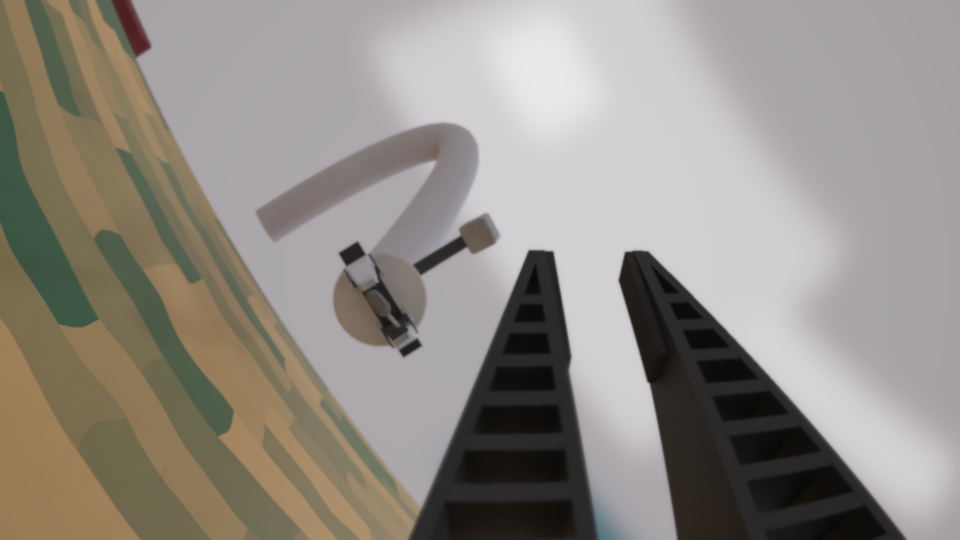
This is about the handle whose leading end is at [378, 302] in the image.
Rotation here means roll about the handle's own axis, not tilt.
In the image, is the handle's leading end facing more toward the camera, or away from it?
Toward
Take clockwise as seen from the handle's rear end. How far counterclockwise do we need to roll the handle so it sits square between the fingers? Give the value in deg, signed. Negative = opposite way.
9
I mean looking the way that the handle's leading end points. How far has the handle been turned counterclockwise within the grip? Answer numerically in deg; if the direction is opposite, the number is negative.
-9
